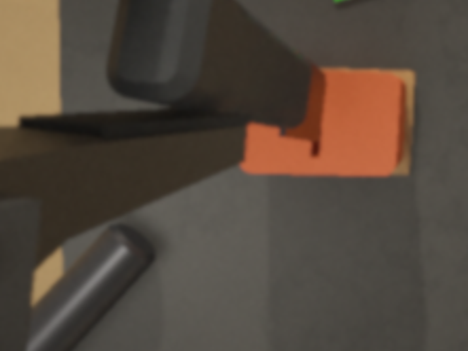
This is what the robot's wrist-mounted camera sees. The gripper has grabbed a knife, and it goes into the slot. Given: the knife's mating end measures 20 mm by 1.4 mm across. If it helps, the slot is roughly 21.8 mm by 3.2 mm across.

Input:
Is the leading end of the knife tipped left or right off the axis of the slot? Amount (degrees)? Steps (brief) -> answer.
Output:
Leading end at (322, 109)
50 mm back along its center line: (294, 95)
If it were straight, that would be at (287, 109)
The difference has a component of 6.9 px right
At about 4.25 px/mm, that's 6.9 / 4.25 = 1.6 mm
Its back end leans asin(1.6 / 50) = 2° that way, so its leading end points left
Final answer: Left, 2 degrees
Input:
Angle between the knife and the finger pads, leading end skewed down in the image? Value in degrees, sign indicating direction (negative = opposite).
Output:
8
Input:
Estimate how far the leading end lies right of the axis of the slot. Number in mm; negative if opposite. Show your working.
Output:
Leading end at (322, 109), slot at (317, 124)
Gap along the axis ≈ 21.5 mm
Pushed straight in, it lands at (333, 109)
Its miss has a component of 15.6 px right
Scale that way ≈ 3.05 px/mm
Offset = 15.6 / 3.05 = 5.1 mm
Final answer: 5.1
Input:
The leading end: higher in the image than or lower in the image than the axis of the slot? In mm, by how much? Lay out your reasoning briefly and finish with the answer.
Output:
Leading end at (322, 109), slot at (317, 124)
Gap along the axis ≈ 21.5 mm
Pushed straight in, it lands at (333, 109)
Its miss has a component of 15.5 px up in the image
Scale that way ≈ 3.04 px/mm
Offset = 15.5 / 3.04 = 5.1 mm
Final answer: Higher, 5.1 mm
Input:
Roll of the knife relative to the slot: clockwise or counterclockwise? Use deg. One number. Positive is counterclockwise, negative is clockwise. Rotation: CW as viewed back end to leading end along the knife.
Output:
-2
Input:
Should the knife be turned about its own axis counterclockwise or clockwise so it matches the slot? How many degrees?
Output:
Counterclockwise, 2 degrees
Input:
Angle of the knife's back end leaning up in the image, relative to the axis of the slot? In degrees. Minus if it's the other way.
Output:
4
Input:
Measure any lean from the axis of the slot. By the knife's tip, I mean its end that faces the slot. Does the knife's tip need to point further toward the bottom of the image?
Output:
No
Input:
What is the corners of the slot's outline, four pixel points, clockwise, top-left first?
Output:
(315, 91), (324, 91), (319, 158), (309, 157)
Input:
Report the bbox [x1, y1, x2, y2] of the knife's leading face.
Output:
[318, 83, 326, 135]
